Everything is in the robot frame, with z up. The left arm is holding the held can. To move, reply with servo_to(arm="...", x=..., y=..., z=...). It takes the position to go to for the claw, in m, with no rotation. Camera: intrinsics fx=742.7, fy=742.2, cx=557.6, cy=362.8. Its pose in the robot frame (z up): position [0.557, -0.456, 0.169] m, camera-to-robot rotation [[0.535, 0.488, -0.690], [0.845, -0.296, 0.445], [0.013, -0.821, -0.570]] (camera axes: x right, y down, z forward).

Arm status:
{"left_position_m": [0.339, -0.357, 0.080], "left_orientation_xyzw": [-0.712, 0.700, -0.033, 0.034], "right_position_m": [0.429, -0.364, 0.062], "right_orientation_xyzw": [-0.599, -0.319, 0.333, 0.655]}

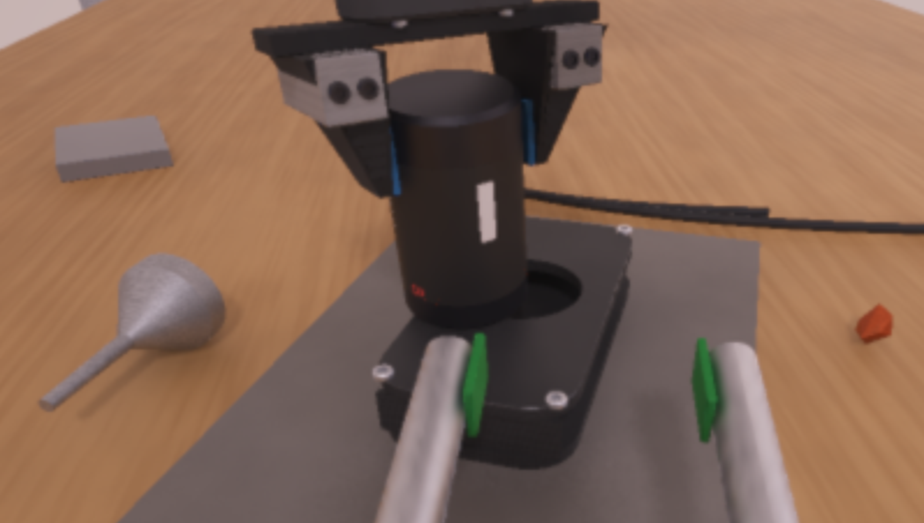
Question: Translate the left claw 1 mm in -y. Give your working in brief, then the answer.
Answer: Now at [0.339, -0.357, 0.080]
Move by [0.000, -0.001, 0.000]
x: 0.339 + 0.000 = 0.339
y: -0.357 - 0.001 = -0.358
z: 0.080 + 0.000 = 0.080
So: servo_to(arm="left", x=0.339, y=-0.358, z=0.080)
